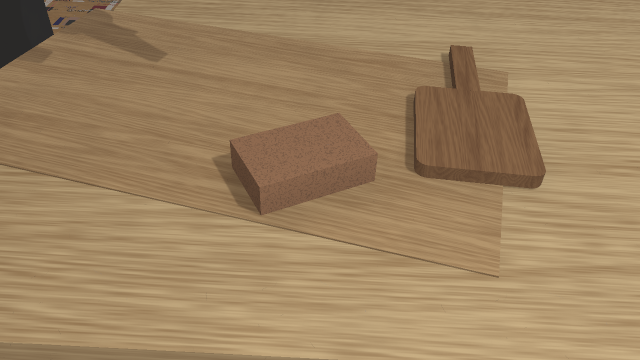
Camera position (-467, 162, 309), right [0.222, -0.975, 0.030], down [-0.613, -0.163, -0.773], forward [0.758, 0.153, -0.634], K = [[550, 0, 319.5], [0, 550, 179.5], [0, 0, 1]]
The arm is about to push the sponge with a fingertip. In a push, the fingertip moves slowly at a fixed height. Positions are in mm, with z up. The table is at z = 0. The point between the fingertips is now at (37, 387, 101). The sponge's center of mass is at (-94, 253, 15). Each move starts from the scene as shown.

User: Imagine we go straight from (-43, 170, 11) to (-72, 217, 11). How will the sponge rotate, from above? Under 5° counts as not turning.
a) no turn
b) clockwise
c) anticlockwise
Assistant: a

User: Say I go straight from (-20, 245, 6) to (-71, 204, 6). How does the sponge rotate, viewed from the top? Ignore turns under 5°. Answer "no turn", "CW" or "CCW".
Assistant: CW

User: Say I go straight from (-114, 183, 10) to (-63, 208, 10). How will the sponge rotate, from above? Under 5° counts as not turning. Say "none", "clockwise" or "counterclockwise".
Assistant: counterclockwise

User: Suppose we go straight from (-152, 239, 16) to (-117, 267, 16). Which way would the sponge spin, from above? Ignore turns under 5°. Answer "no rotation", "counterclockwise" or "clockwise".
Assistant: clockwise

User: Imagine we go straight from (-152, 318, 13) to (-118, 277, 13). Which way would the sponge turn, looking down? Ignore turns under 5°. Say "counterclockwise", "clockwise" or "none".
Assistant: none

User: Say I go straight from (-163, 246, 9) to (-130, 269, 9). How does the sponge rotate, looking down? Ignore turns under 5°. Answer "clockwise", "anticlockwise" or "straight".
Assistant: clockwise
